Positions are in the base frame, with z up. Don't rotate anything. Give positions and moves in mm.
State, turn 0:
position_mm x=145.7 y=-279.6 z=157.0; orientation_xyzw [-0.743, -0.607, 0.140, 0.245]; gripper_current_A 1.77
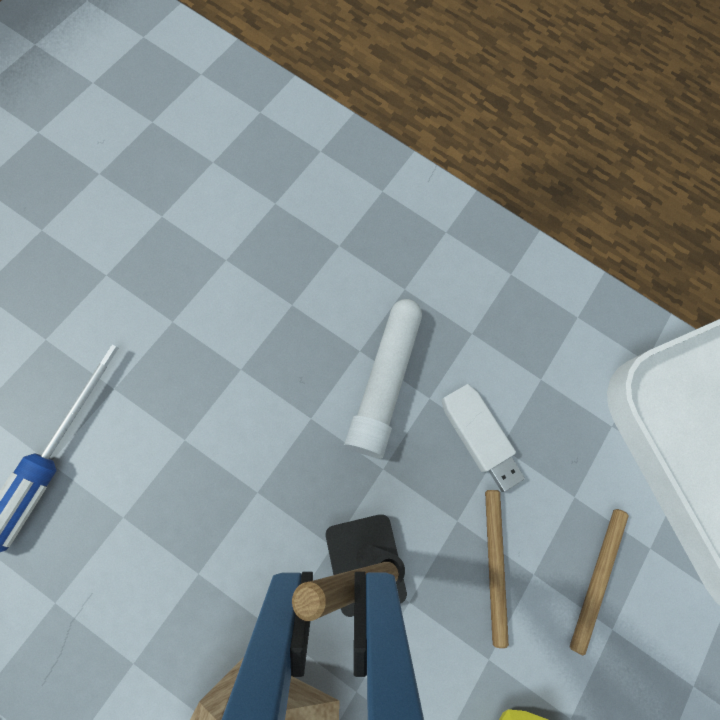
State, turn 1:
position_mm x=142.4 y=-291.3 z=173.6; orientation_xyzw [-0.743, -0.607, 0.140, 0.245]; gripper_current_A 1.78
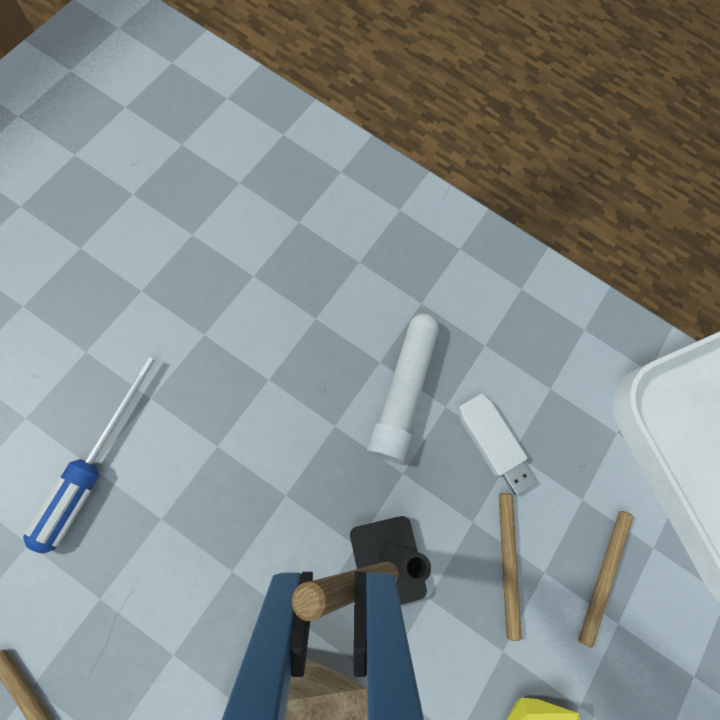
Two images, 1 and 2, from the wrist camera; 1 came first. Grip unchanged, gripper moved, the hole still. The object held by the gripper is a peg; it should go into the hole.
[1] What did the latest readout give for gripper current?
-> 1.78 A

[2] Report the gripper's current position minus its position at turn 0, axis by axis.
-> x=-3.3 y=-11.7 z=16.6
